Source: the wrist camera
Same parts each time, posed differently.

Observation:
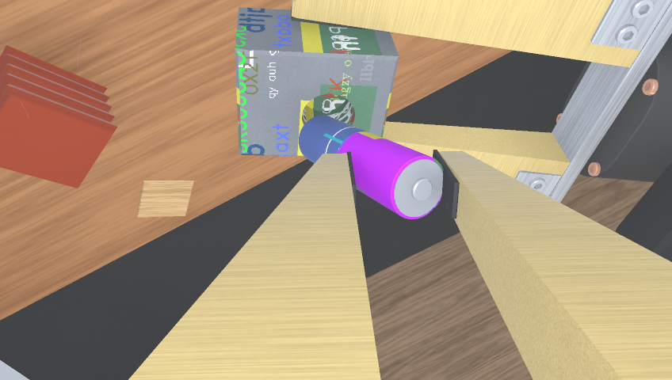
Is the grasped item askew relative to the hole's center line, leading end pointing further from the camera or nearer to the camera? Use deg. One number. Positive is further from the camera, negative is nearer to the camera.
+21

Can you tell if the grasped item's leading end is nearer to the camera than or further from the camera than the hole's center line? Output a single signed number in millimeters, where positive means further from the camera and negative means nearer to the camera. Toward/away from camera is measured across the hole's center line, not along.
+5

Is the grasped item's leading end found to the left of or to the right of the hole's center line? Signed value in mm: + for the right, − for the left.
-3

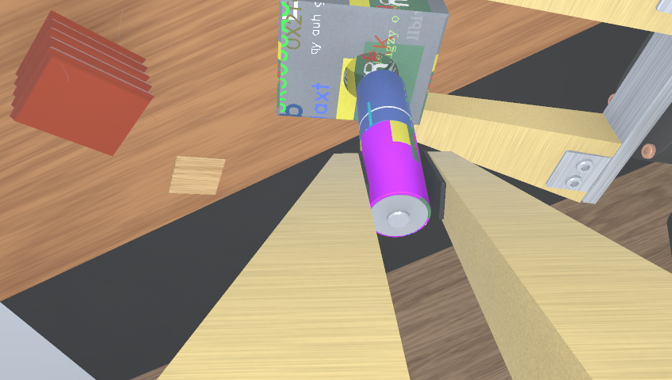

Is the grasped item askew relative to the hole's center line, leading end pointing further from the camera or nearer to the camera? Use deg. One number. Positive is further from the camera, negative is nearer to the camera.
+1

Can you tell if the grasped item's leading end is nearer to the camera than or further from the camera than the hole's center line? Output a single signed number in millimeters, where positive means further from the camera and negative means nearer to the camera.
+4

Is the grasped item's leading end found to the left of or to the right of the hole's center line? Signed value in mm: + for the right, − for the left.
+2

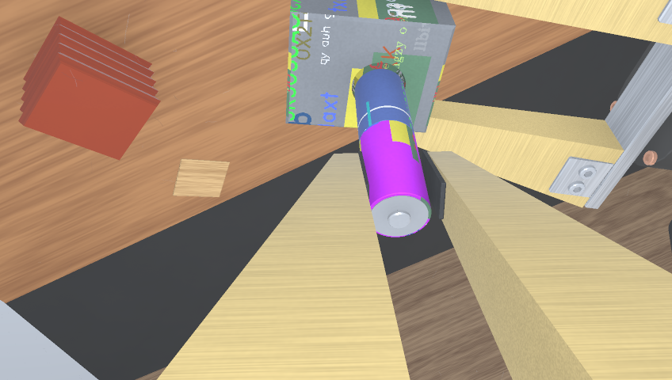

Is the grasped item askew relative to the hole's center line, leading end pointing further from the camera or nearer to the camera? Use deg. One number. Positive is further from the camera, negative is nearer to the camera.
0

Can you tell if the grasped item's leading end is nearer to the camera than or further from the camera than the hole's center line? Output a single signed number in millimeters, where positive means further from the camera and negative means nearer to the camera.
0

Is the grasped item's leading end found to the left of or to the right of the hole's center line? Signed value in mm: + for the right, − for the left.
0

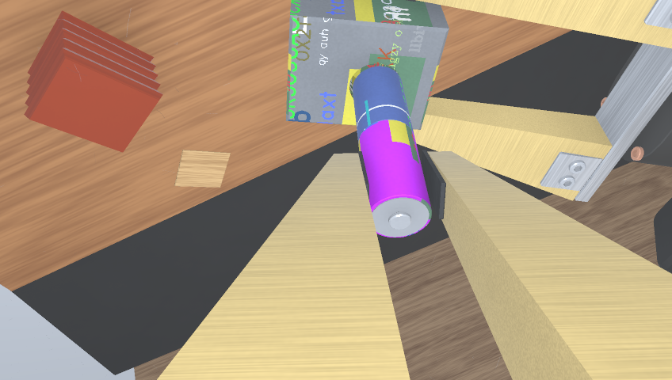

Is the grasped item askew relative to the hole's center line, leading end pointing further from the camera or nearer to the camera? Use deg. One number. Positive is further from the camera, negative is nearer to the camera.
0

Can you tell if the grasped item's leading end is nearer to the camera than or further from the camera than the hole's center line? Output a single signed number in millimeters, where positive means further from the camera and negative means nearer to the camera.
-4

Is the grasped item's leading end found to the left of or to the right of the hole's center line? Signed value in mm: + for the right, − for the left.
+1
